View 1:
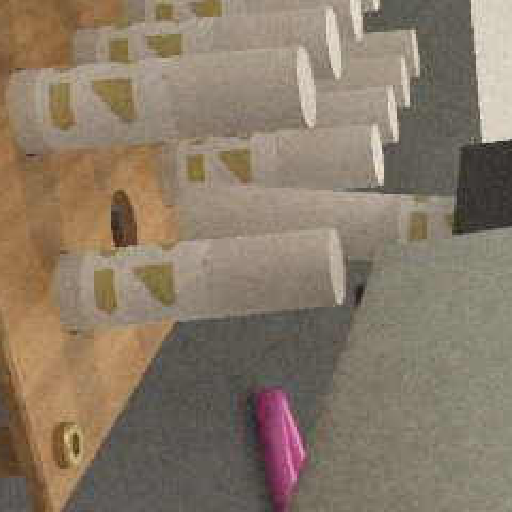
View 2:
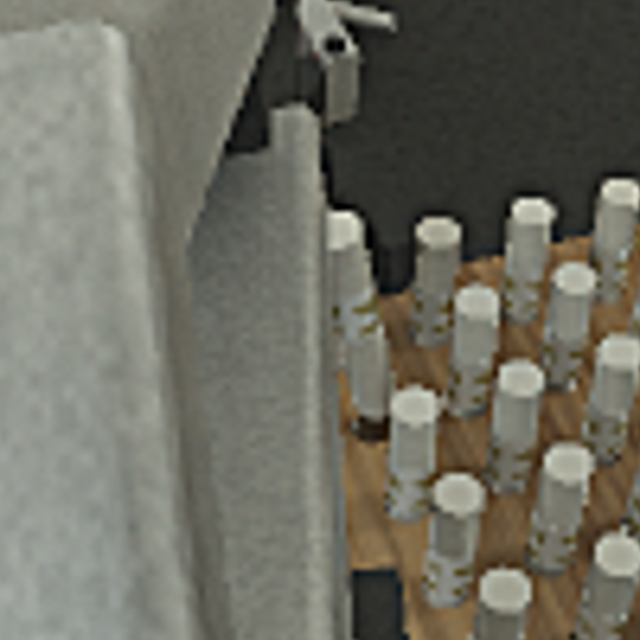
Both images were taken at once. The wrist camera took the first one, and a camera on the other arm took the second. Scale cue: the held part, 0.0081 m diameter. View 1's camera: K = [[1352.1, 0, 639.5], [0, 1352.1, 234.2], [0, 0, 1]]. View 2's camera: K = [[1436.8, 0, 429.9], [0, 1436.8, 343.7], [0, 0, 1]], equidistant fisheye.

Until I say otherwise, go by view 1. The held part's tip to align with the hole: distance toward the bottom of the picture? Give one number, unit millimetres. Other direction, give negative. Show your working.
Tip at (182, 216), hole at (124, 226)
Gap along the axis ≈ 6.8 mm
Pushed straight in, it lands at (123, 221)
Its miss has a component of 5.1 px toward the top of the picture
Scale that way ≈ 8.56 px/mm
Offset = 5.1 / 8.56 = 0.6 mm
Answer: +0.6
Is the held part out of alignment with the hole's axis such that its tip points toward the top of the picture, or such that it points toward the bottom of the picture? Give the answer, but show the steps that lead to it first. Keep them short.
Tip at (182, 216)
30 mm back along its center line: (440, 230)
If it were straight, that would be at (438, 191)
The difference has a component of 39.5 px toward the bottom of the picture
At about 8.38 px/mm, that's 39.5 / 8.38 = 4.7 mm
Its back end leans asin(4.7 / 30) = 9° that way, so its tip points toward the top of the picture
Answer: Up
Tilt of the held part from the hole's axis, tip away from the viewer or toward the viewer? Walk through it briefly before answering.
If it were straight, the held part would be seen about 74° from end-on
It's seen about 81° from end-on
Its back end leans 81 - 74 = 7° away from the viewer, so its tip points toward the viewer
Answer: Toward
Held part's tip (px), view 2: (376, 402)
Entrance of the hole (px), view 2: (372, 426)
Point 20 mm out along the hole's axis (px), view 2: (374, 354)
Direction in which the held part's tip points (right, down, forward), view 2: [0.10, 0.58, 0.81]
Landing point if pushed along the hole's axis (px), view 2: (375, 425)
